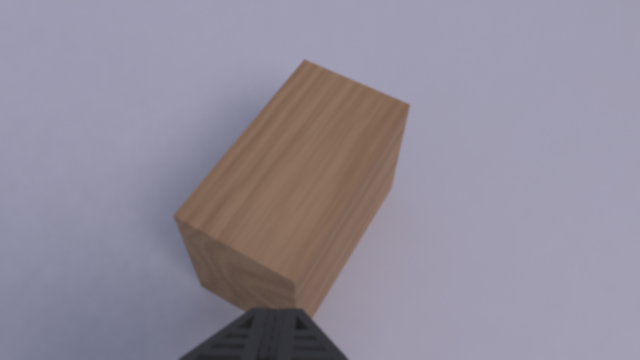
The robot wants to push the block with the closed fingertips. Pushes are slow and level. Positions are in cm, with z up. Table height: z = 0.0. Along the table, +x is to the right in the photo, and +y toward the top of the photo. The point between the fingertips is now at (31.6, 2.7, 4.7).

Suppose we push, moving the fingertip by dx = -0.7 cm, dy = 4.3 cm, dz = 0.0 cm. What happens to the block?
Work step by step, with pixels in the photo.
The push goes from (277, 323) to (258, 188).
In the photo, it goes mostly up.
The center of mass is at (301, 199). Projected to the push's height, it's at (300, 163).
The push's line passes left of the center of mass.
Pushing up, left of the center of mass, turns it clockwise.
Answer: It slides, and turns clockwise by about 10° (seen from above).

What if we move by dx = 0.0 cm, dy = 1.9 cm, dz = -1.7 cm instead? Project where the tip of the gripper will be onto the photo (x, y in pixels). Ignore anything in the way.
(282, 282)

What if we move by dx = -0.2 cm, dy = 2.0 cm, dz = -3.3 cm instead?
(277, 299)

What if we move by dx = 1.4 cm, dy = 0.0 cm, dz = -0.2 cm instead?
(330, 326)

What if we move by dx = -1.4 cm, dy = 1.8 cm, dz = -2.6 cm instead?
(238, 296)

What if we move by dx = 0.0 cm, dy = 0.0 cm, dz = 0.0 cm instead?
(277, 323)

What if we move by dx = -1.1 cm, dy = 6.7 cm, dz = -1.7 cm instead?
(256, 155)
